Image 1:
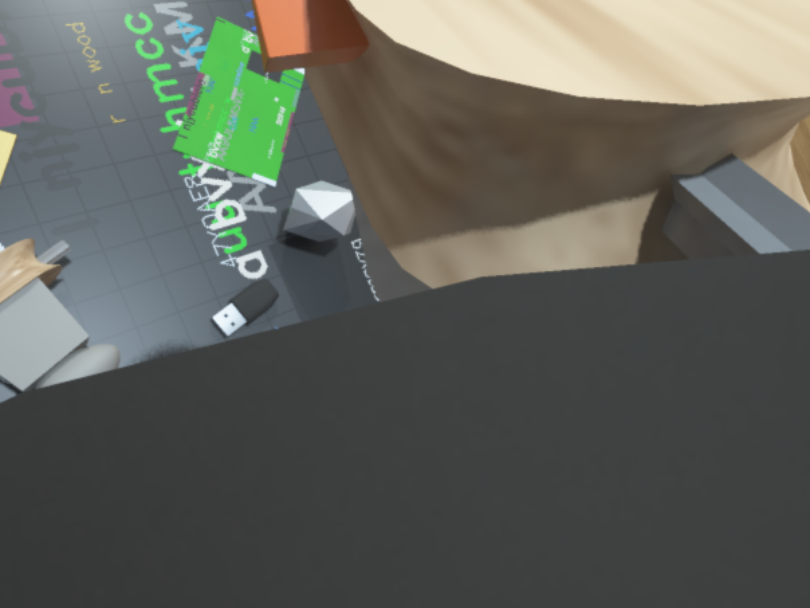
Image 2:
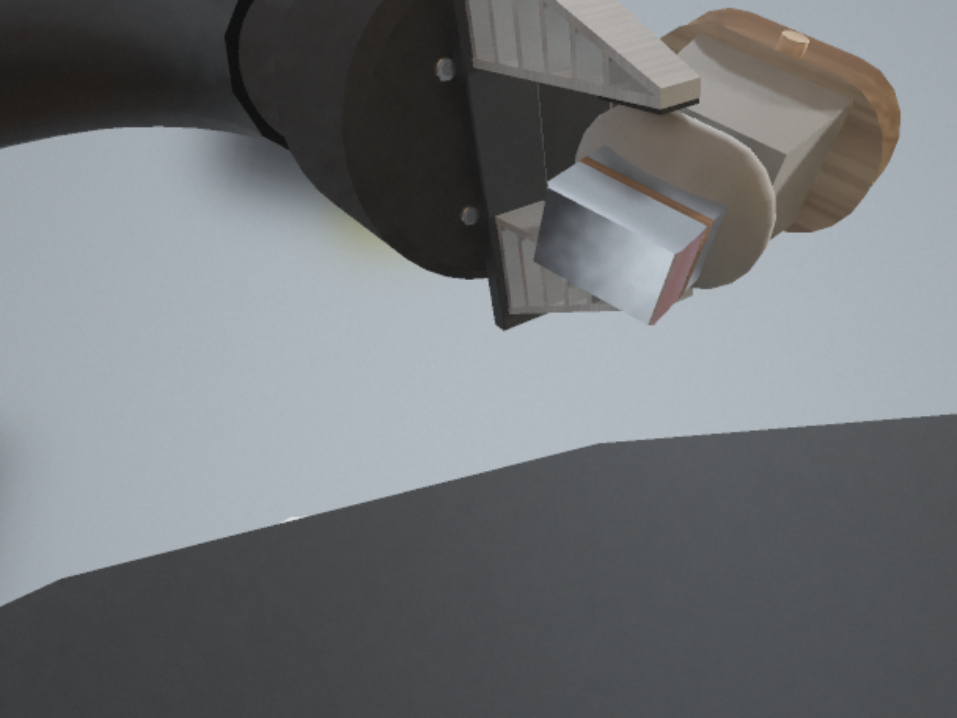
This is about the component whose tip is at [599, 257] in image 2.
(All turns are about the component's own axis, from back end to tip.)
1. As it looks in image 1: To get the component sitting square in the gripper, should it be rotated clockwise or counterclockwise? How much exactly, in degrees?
19° clockwise
